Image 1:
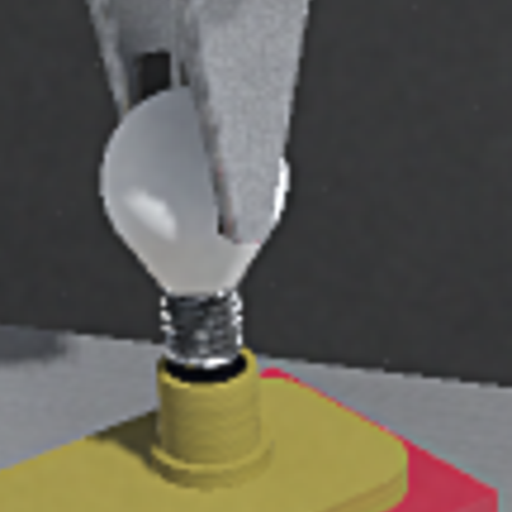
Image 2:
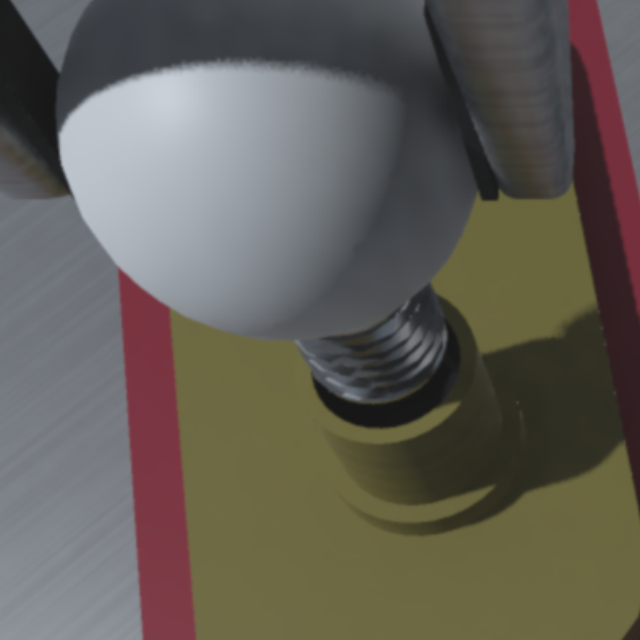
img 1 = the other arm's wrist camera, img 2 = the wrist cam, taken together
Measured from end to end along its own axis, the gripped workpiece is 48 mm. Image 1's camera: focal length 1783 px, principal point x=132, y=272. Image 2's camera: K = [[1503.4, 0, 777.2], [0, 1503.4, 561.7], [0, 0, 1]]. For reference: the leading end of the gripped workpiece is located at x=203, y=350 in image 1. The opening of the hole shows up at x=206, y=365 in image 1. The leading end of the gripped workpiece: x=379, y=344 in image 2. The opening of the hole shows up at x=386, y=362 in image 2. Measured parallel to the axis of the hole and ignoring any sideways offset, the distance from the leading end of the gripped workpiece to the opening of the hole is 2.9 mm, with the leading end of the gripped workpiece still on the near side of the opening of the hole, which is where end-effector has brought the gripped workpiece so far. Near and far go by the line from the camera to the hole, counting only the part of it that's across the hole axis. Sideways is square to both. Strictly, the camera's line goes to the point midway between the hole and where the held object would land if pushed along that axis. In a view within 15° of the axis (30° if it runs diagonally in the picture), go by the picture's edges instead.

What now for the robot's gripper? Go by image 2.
It's lined up and straight, so push it straight in.
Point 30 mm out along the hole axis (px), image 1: x=197, y=207
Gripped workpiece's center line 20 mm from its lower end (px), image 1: x=197, y=245
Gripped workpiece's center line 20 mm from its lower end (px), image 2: x=321, y=227
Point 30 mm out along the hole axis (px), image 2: x=296, y=181
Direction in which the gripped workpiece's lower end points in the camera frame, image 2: [0.00, 0.37, 0.93]
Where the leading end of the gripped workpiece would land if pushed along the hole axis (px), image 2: x=386, y=359
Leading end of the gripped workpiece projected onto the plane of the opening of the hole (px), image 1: x=204, y=365
